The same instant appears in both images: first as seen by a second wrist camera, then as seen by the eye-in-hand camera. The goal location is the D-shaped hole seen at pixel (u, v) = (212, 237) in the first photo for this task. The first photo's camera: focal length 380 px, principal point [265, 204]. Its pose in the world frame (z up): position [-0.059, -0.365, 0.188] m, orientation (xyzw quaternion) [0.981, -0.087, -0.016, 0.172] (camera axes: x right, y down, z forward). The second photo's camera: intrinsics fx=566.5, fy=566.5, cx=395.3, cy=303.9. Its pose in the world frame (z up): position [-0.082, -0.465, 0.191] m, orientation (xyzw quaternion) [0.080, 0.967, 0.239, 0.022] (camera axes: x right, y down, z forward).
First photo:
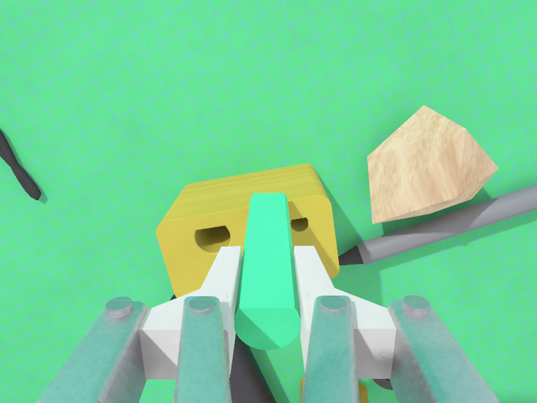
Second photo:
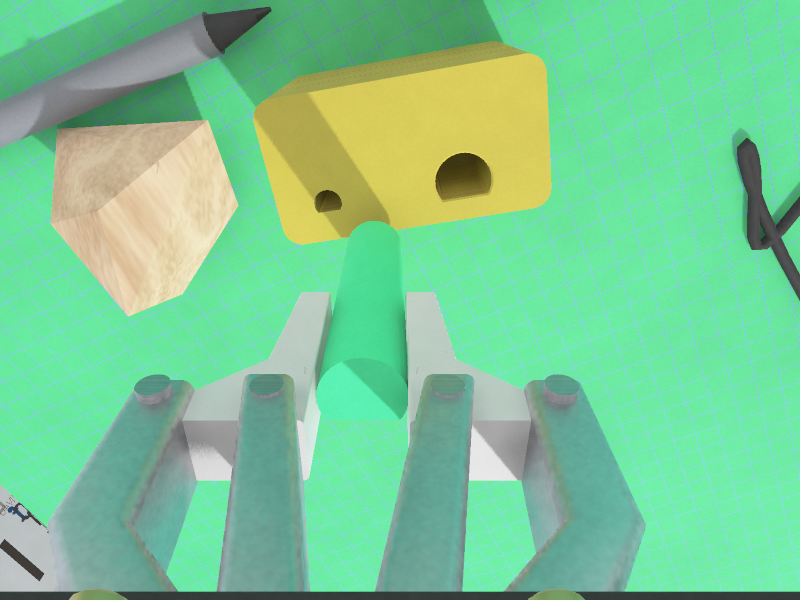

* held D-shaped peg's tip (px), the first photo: [269, 203]
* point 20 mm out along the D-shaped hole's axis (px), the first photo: [204, 262]
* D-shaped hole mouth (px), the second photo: [463, 181]
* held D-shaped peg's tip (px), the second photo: [374, 247]
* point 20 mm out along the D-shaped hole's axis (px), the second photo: [472, 206]
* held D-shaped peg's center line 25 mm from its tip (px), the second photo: [371, 286]
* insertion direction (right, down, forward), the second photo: [0.01, -0.47, 0.88]
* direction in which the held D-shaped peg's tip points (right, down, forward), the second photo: [-0.01, -0.43, 0.90]
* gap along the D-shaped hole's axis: 4.3 mm
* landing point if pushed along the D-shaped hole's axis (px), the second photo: [375, 240]
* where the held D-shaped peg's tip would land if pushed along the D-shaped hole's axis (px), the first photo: [268, 199]

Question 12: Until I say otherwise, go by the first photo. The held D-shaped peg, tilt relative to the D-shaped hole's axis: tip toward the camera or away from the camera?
toward

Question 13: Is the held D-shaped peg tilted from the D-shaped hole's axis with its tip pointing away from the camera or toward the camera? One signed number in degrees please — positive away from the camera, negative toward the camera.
-2

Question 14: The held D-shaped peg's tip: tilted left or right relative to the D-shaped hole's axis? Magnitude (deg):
0°

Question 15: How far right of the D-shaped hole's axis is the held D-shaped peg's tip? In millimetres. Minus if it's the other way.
18.9

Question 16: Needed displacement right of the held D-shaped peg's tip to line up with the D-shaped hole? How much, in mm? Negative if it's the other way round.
-18.9

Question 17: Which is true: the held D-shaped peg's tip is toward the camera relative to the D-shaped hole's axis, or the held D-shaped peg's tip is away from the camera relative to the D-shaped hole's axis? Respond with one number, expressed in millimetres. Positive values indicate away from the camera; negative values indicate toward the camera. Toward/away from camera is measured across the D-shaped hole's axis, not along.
-19.8

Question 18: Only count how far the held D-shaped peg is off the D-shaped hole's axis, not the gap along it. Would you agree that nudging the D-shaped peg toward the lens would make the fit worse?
Yes

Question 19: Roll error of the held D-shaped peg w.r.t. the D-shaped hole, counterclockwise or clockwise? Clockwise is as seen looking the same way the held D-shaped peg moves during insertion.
clockwise

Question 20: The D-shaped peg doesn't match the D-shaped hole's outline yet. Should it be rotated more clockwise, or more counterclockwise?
It should be rotated more counterclockwise.

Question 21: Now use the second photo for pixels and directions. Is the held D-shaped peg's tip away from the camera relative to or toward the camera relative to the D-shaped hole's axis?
away

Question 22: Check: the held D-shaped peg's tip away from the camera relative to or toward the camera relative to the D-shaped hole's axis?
away
